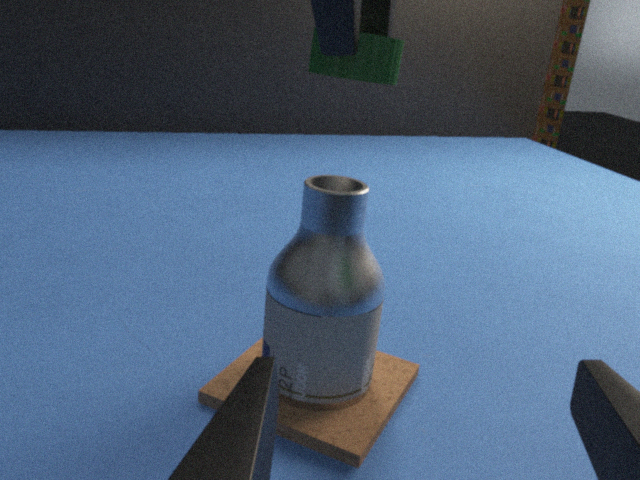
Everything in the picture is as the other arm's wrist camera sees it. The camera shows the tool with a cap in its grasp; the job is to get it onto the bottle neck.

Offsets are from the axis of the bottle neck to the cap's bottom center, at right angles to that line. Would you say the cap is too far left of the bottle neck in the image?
No
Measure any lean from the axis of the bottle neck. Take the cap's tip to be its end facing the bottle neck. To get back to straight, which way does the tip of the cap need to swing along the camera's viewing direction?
Away from the camera
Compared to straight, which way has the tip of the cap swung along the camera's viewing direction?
Toward the camera
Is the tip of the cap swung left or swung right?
It's swung left.
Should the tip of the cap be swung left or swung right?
It should be swung right.
